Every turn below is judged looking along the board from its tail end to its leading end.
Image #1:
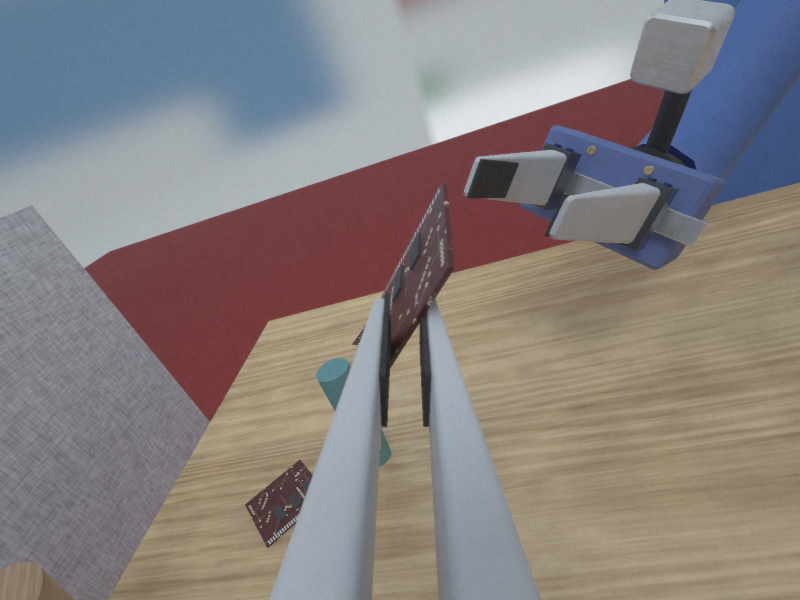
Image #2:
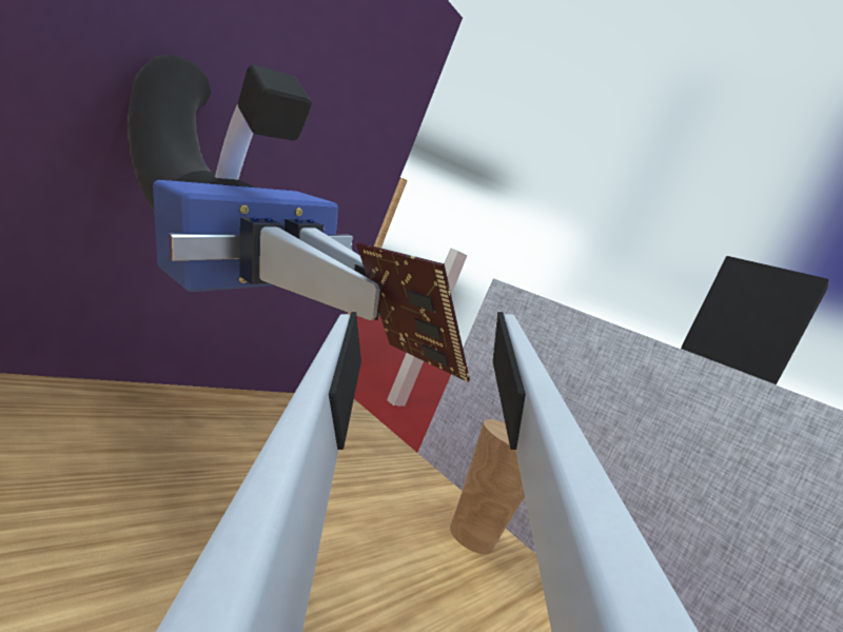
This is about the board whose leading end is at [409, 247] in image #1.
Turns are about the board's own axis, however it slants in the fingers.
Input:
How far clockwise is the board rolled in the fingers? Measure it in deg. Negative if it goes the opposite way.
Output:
25
